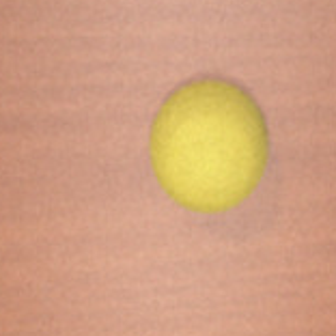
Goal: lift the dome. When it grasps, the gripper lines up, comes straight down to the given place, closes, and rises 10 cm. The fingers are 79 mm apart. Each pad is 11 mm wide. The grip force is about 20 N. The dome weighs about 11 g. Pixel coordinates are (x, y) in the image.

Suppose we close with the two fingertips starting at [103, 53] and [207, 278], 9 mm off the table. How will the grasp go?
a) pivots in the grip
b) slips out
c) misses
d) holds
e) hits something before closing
b
